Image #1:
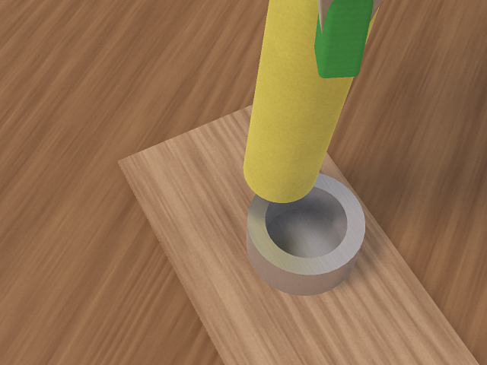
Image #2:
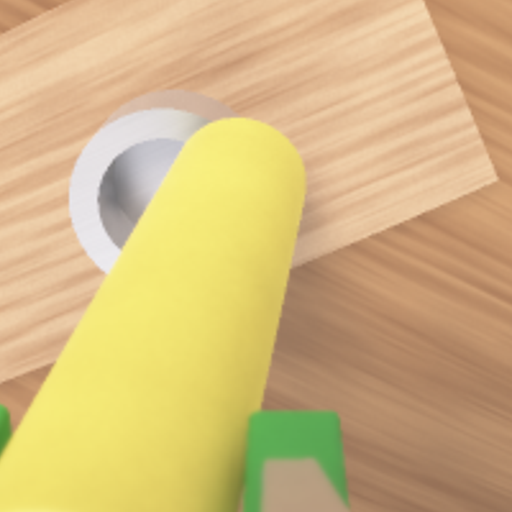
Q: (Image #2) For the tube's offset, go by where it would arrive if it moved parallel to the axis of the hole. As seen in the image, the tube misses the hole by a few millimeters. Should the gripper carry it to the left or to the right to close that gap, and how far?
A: To the left, 11.8 mm

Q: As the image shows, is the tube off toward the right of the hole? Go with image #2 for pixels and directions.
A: Yes

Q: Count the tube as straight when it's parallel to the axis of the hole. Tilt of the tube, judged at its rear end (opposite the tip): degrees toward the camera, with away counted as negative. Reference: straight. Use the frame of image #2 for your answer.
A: -4°

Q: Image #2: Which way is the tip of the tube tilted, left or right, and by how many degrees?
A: Right, 3 degrees

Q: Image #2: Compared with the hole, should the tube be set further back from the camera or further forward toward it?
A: Further back

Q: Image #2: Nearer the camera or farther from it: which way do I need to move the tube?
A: Farther from it.
